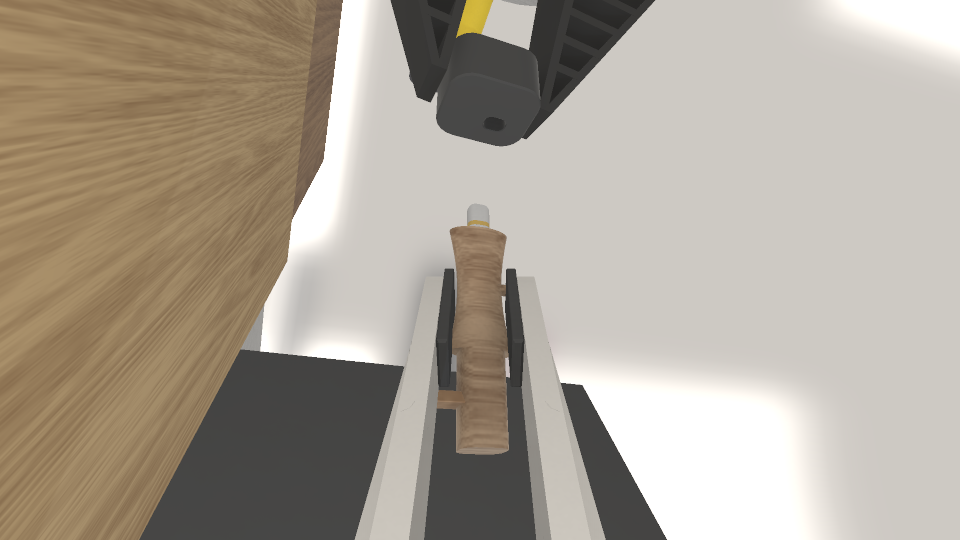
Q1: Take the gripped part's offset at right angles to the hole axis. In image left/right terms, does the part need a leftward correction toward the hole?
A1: No

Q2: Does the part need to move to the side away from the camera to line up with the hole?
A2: Yes

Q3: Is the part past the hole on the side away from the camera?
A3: No

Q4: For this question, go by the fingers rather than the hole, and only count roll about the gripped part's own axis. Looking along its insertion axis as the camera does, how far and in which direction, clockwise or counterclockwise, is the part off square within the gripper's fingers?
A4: It's 18° clockwise off square in the fingers.

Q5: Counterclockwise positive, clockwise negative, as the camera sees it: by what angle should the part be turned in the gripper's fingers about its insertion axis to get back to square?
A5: 18°
